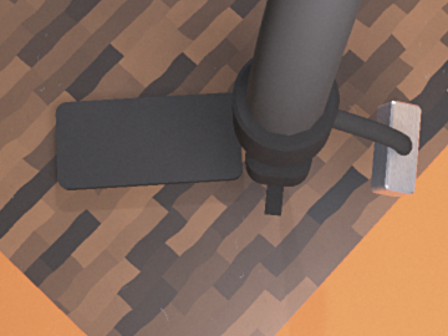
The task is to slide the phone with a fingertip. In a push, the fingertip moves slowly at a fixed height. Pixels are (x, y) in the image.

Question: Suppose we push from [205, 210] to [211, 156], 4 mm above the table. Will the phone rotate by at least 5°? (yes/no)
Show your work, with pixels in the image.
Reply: In the image, it goes mostly up.
The center of mass is at [149, 141].
The push's line passes right of the center of mass.
Pushing up, right of the center of mass, turns it counterclockwise.
Answer: yes
